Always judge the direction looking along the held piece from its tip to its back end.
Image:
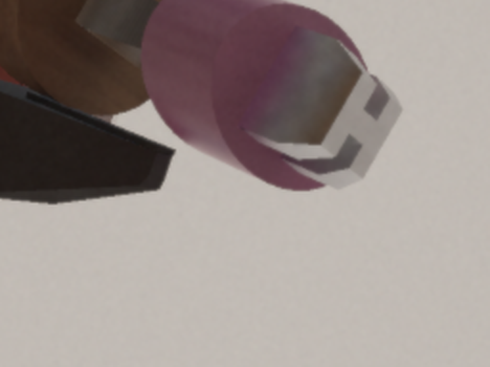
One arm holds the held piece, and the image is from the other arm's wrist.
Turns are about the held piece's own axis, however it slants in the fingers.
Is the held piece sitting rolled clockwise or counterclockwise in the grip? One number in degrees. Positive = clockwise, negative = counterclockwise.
14
